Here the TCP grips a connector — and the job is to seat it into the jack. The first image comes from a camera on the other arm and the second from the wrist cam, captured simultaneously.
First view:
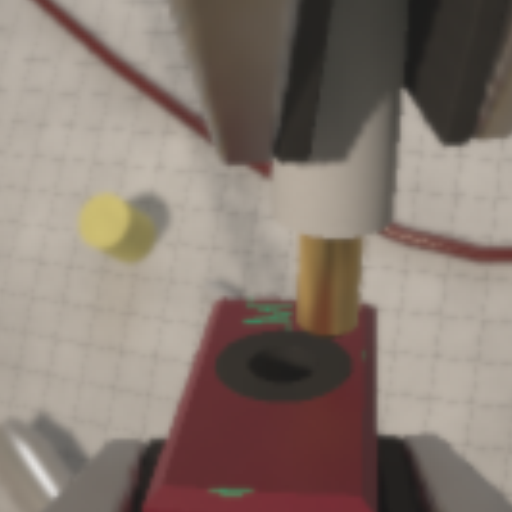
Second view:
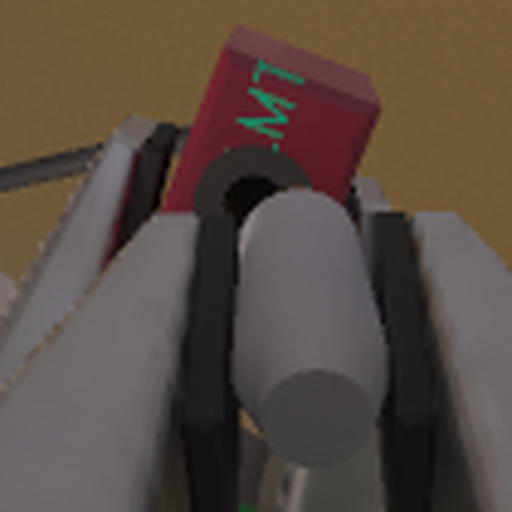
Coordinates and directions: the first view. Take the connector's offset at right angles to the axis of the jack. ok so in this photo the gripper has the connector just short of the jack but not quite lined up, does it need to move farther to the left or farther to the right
farther to the left
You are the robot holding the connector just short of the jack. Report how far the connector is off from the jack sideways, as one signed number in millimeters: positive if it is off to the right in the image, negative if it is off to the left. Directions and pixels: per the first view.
+3.8 mm
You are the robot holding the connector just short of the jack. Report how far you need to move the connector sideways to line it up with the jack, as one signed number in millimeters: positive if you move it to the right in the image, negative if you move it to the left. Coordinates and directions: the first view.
-3.8 mm
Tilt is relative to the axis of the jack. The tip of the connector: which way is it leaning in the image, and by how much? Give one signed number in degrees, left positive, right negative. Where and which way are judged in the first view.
2°
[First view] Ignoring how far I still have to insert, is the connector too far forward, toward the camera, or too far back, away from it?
It's too far back.
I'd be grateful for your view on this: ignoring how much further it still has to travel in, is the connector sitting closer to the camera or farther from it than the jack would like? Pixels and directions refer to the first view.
farther
